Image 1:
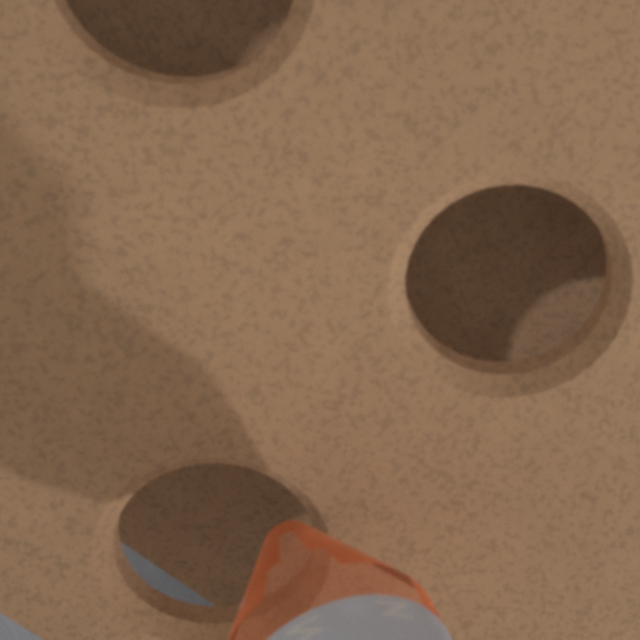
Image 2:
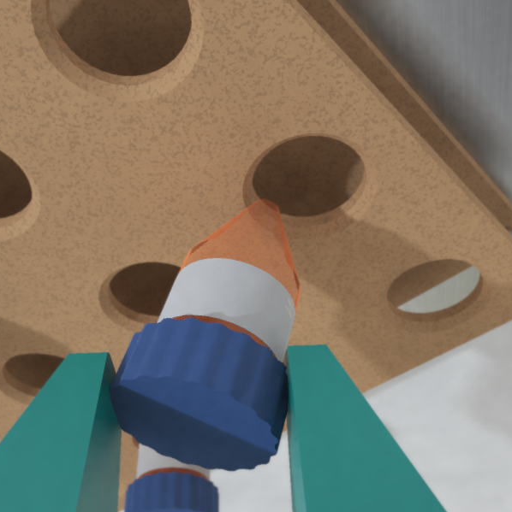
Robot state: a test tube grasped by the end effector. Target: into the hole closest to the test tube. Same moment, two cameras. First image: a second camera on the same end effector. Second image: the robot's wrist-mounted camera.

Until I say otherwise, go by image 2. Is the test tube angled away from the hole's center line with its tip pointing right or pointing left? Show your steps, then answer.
Tip at (265, 209)
50 mm back along its center line: (195, 413)
If it were straight, that would be at (281, 418)
The difference has a component of 85.1 px left
At about 6.18 px/mm, that's 85.1 / 6.18 = 13.8 mm
Its back end leans asin(13.8 / 50) = 16° that way, so its tip points right
So: right
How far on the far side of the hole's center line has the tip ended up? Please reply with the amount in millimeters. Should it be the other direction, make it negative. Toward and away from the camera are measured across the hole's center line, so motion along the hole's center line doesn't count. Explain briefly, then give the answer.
Image 2: tip at (265, 209), hole at (309, 190)
Image 1: tip at (288, 541), hole at (213, 556)
Let g be the gap along the axis, d the offset away from image 2's camera, and s the offset to the right in image 2
s ≈ -9.5 mm
In image 2 it looks 2.6 mm out along the axis: 0.65 g + 0.76 d + 0.04 s = 2.6
In image 1 it looks -2.8 mm out along the axis: 0.63 g - 0.72 d + 0.28 s = -2.8
Solving: g = 2.2 mm, d = 2.1 mm
So: 2.1
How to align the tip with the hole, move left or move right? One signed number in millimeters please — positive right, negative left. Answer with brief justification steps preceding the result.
Tip at (265, 209), hole at (309, 190)
Gap along the axis ≈ 2.1 mm
Pushed straight in, it lands at (265, 203)
Its miss has a component of 45.6 px left
Scale that way ≈ 4.8 px/mm
Offset = 45.6 / 4.8 = 9.5 mm
So: 9.5
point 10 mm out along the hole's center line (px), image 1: (201, 615)
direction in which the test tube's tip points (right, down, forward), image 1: [-0.40, -0.33, 0.85]
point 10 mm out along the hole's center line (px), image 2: (314, 223)
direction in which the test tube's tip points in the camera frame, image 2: [0.24, -0.76, 0.61]
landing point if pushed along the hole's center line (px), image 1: (289, 529)
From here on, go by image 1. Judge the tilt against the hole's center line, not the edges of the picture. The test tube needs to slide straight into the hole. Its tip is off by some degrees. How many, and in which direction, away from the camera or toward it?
4 degrees, away from the camera.
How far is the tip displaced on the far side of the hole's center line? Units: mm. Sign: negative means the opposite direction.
-4.9
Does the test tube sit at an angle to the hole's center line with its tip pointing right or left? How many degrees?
15° left
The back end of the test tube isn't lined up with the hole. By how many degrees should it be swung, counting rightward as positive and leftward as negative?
-15°
